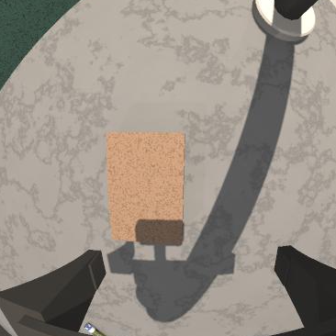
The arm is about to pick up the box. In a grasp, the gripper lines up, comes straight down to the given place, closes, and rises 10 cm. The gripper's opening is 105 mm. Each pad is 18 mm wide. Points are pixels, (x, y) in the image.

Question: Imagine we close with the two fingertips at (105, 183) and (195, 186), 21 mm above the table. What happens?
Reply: It's held firmly, and lifts cleanly.
